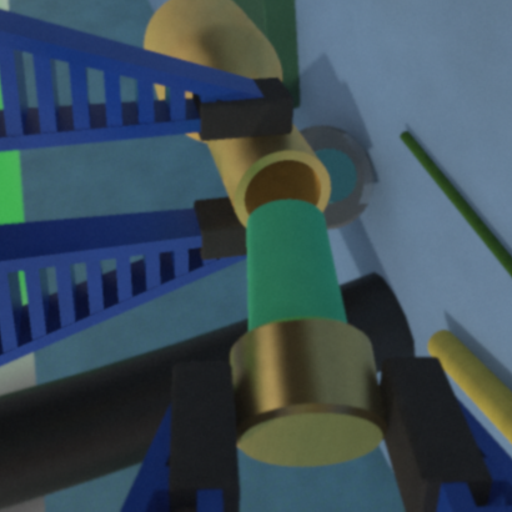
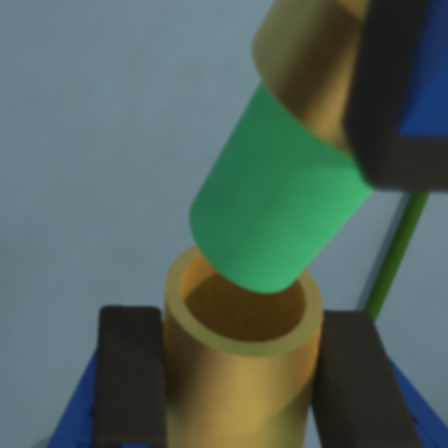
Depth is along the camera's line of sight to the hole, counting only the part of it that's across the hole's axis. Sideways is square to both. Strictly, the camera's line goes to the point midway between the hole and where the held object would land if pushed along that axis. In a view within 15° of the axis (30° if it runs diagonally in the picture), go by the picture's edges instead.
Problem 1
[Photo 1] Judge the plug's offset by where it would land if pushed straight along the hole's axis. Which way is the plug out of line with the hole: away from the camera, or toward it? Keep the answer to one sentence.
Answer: It is out of line toward the camera.
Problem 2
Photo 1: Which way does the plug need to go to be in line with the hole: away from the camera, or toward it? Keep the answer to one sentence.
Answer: It needs to go away from the camera.
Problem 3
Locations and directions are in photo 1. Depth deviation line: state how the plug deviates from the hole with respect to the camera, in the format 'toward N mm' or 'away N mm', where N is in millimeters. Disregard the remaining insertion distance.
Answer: toward 2.6 mm
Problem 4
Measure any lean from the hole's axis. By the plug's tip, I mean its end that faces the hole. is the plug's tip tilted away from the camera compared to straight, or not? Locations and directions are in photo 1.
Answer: no
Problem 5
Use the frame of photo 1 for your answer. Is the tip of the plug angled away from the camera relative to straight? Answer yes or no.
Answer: no
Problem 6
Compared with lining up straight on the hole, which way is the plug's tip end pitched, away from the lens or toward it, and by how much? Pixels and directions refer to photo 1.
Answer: Toward the lens, 14°
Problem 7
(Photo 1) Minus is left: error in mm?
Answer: -2.4 mm
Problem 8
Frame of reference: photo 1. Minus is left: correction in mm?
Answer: 2.4 mm
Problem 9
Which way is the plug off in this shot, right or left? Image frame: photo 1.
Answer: It's off to the left.
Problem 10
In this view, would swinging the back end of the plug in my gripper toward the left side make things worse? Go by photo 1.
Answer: Yes
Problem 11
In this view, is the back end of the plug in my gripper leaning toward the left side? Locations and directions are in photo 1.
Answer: Yes
